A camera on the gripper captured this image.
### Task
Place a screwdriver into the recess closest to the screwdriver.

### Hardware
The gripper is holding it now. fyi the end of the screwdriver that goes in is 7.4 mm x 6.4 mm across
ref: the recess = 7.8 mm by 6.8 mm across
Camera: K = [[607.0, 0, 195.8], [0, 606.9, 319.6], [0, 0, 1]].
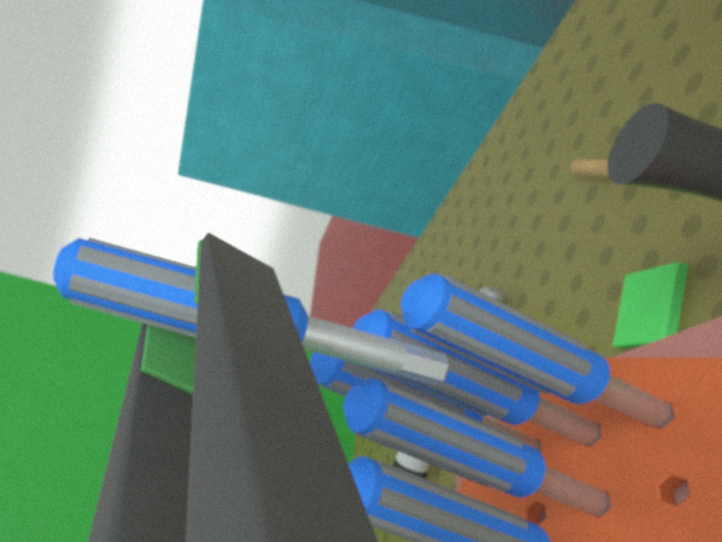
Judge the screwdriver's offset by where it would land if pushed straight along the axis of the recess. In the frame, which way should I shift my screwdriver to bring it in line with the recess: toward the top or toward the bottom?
bottom

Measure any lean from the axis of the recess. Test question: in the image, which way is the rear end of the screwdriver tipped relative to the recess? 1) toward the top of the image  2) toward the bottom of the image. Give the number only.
2

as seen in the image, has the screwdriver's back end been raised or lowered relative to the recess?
it's been lowered.

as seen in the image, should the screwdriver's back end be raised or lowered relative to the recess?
it should be raised.

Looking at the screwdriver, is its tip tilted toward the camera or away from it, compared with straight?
toward

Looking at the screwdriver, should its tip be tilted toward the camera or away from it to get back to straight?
away

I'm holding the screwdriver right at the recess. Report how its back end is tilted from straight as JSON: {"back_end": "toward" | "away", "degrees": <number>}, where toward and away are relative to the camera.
{"back_end": "away", "degrees": 13}

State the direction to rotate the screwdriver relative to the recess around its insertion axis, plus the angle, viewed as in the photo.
clockwise, 23°

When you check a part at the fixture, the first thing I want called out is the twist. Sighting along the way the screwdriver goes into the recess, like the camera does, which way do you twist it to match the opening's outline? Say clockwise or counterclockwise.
clockwise

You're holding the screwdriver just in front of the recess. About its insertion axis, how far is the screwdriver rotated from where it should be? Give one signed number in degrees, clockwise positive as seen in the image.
-23°

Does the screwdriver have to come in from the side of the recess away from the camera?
Yes

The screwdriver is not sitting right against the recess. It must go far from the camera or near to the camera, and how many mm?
Near to the camera, by 2.4 mm.

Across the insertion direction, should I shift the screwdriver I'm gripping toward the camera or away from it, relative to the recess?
I should shift it toward the camera.
